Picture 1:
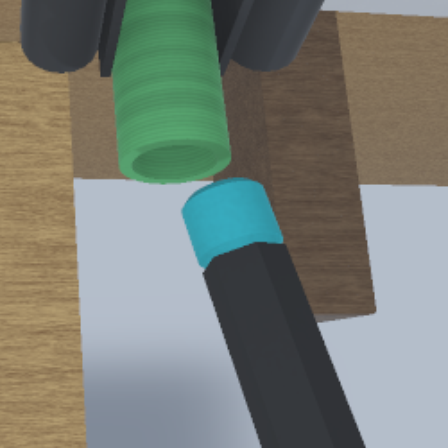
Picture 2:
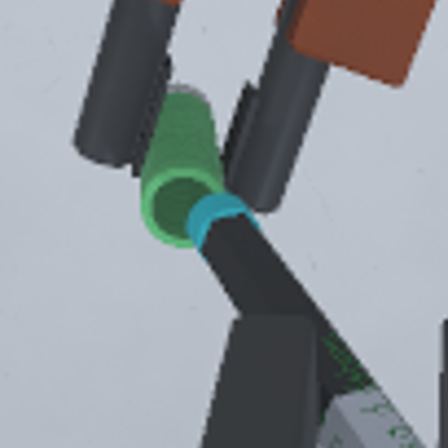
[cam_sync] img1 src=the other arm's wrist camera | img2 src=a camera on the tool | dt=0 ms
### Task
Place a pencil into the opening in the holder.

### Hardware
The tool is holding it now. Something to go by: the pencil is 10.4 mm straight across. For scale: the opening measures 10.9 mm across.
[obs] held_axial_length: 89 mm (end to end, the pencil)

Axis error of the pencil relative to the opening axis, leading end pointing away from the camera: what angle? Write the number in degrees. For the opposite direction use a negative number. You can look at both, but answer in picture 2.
-1
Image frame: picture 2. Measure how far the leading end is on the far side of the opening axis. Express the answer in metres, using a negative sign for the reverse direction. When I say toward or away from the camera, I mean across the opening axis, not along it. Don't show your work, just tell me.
0.0006
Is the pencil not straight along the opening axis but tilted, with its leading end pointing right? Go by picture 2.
no
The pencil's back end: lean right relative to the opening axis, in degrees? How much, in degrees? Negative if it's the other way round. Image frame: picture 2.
12
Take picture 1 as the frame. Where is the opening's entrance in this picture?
[174, 162]
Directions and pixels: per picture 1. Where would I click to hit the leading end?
[219, 194]
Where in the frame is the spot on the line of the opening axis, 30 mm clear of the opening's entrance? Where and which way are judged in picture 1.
[198, 402]
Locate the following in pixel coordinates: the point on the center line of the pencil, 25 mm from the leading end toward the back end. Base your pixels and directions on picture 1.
[291, 391]
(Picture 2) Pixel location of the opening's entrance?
[184, 208]
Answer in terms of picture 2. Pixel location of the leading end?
[217, 221]
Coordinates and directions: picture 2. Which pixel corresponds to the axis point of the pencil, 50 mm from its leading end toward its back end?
[321, 372]
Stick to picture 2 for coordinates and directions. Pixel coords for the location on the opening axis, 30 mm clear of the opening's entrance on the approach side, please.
[190, 289]
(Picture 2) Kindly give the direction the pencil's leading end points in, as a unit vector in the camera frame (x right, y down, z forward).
[-0.38, -0.45, 0.81]
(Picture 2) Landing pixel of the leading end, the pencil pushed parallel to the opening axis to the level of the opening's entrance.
[215, 209]
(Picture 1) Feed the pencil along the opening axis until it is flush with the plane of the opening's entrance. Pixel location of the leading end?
[215, 158]
